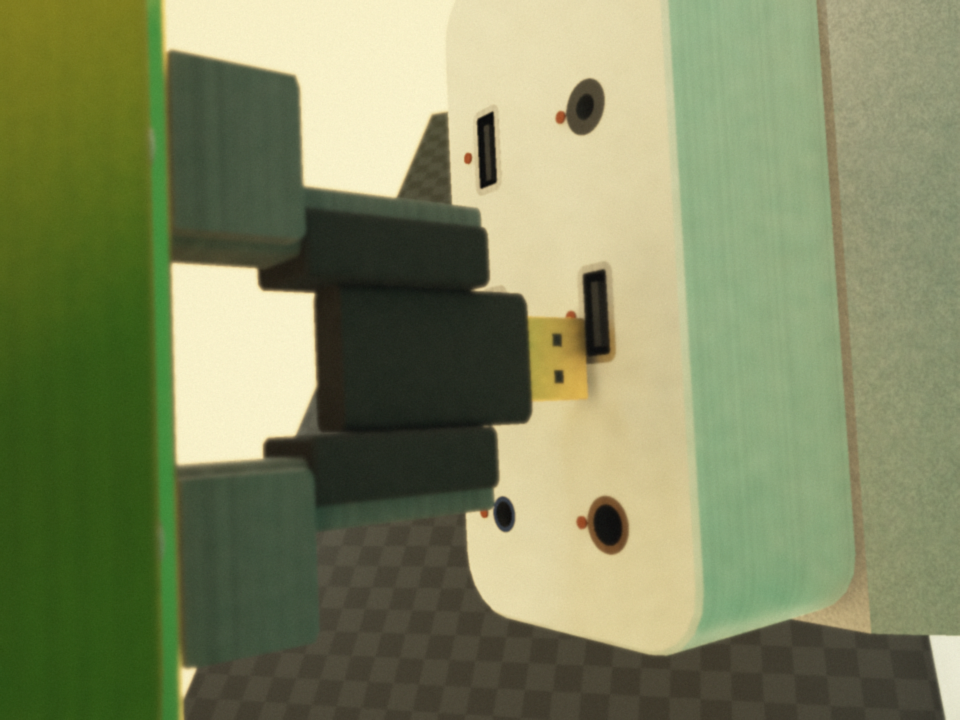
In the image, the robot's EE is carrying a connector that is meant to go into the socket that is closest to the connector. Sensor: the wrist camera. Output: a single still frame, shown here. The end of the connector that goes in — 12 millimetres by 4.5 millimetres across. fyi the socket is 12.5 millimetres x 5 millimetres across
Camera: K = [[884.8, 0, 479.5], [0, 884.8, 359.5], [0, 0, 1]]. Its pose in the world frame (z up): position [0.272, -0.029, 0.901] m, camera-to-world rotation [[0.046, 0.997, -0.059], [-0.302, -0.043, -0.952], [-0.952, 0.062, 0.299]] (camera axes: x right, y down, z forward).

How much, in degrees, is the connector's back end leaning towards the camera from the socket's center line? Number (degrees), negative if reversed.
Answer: 0

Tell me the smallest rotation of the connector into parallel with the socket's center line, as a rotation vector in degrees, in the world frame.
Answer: [0, 0, 0]

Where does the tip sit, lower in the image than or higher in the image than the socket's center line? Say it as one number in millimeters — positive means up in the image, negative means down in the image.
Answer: -7

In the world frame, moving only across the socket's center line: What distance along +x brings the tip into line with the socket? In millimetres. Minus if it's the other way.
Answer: -7

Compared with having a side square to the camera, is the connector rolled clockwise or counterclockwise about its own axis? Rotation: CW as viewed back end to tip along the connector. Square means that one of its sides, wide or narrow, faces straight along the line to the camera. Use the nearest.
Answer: Counterclockwise

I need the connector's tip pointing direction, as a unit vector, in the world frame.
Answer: [0.00, -0.81, -0.58]

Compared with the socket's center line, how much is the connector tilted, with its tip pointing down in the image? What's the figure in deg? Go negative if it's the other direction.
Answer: 0

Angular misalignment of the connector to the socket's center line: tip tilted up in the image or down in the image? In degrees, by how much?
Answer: 0°

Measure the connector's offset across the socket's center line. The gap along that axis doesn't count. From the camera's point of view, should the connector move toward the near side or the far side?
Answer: Toward the near side.

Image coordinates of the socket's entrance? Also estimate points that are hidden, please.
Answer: [596, 313]

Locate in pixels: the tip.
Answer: [576, 359]

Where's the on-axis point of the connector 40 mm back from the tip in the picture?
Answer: [336, 359]

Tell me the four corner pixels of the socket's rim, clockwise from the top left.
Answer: [582, 273], [606, 268], [610, 354], [586, 356]

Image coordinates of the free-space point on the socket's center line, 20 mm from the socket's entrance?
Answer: [487, 308]

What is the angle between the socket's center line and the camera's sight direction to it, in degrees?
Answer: 46°

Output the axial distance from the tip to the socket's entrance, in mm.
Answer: 1 mm

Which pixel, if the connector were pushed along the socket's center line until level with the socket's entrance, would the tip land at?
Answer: [581, 359]

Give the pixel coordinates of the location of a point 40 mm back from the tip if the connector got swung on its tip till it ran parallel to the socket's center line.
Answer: [335, 360]
